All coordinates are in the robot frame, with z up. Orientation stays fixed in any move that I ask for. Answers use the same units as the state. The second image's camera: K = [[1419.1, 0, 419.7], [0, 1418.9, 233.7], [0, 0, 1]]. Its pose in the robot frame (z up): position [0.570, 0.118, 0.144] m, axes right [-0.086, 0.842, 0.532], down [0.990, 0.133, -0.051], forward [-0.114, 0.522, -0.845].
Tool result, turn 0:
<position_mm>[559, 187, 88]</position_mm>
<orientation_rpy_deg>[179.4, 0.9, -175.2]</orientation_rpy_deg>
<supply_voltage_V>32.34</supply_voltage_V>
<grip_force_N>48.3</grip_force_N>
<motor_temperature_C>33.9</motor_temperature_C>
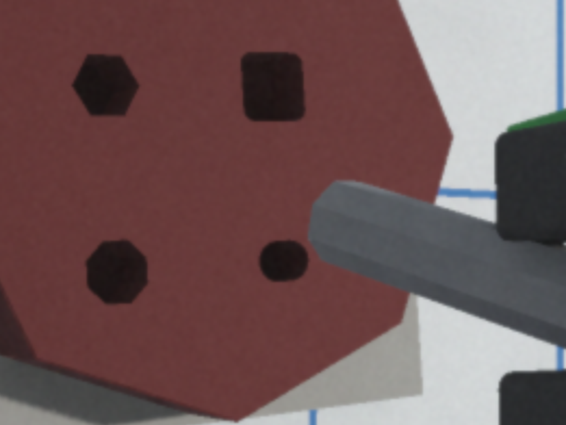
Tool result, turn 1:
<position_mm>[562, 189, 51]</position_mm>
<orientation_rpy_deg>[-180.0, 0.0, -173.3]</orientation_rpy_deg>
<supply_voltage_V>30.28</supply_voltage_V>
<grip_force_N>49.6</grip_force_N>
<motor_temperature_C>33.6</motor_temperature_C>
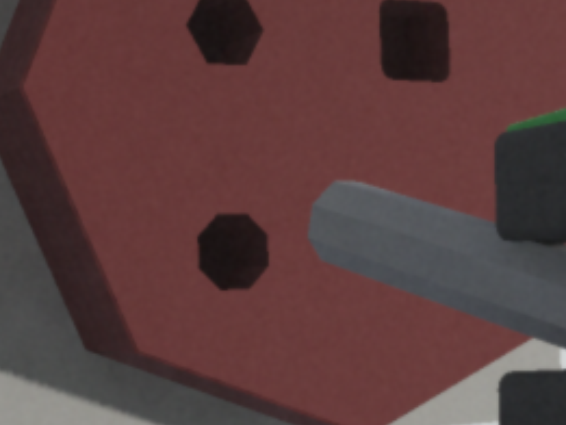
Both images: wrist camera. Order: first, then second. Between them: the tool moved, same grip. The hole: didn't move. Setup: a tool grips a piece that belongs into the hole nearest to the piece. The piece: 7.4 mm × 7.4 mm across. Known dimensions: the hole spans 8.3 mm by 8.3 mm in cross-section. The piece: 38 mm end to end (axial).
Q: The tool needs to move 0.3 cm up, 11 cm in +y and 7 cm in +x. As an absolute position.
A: [632, 299, 54]
